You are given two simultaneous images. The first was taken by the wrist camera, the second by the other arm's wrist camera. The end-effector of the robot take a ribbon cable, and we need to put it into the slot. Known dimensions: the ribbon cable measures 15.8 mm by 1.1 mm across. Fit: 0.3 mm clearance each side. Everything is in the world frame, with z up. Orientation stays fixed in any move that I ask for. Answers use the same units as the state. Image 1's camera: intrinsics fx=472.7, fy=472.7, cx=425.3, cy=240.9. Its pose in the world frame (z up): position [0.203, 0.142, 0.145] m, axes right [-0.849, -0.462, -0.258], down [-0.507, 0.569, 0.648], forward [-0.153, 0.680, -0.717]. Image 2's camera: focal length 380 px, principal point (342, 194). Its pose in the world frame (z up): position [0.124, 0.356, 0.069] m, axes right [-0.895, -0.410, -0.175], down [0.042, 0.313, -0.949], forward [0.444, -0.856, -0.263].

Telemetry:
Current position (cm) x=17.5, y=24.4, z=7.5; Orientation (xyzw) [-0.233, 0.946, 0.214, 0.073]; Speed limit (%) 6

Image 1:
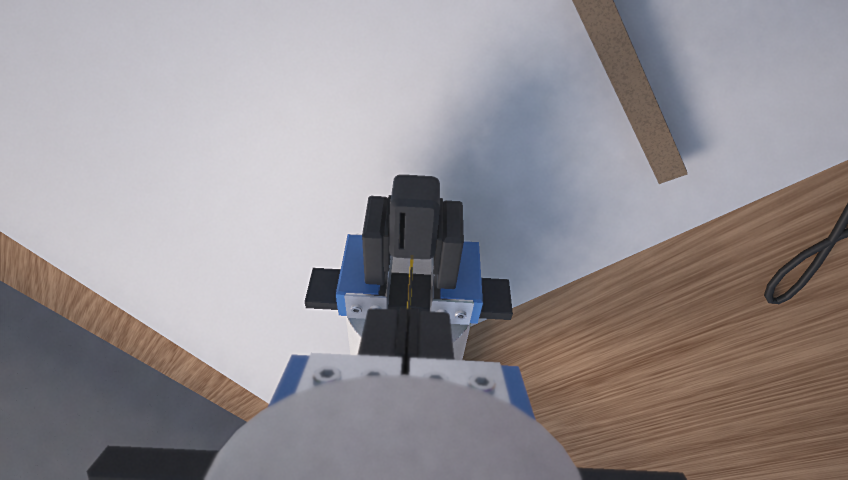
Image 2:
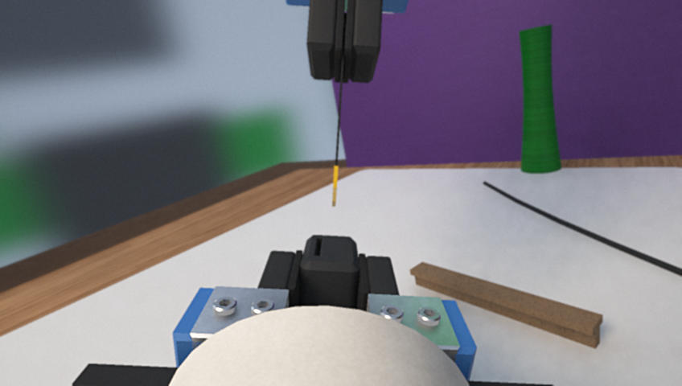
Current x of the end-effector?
17.5 cm
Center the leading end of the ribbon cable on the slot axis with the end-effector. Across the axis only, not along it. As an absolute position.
x=18.2, y=24.0, z=7.6
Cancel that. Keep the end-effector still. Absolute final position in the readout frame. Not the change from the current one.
x=17.5, y=24.4, z=7.5
